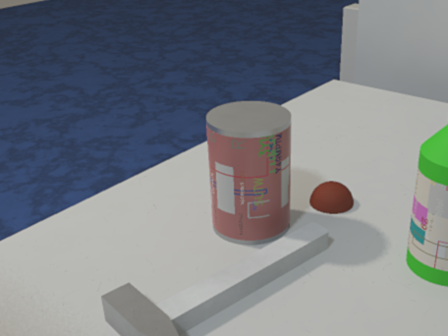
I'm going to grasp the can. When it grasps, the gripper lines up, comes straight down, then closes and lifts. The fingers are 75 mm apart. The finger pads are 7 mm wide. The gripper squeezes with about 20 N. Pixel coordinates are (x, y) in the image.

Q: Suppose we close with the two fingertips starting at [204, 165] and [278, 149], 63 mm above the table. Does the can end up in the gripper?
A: Yes.
